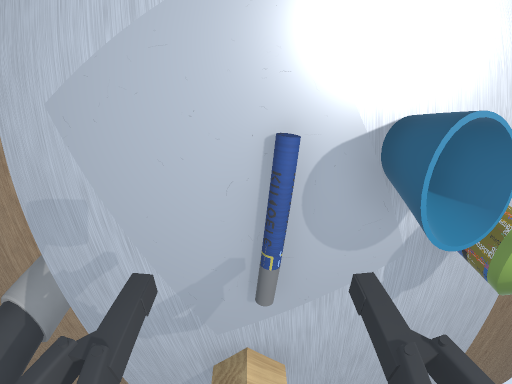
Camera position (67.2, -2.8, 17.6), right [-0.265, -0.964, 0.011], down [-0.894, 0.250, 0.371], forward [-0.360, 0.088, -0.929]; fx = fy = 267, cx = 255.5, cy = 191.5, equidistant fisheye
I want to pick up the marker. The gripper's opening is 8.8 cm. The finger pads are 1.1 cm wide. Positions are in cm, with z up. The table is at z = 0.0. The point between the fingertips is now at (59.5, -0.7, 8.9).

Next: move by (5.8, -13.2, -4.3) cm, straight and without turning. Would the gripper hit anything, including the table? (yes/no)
yes
